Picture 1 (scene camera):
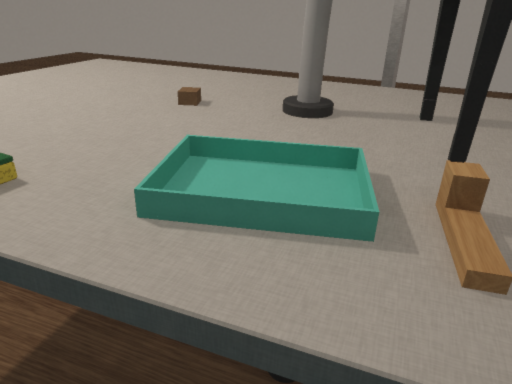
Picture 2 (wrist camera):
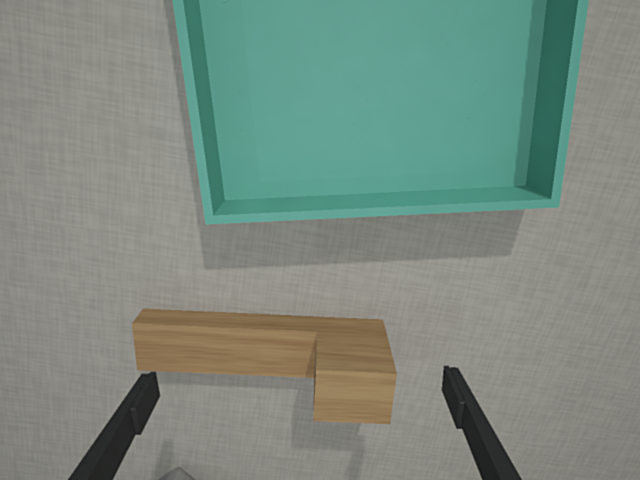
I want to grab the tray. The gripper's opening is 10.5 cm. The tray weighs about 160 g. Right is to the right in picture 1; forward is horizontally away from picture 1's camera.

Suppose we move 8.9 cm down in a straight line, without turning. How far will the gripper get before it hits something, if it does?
About 8.3 cm
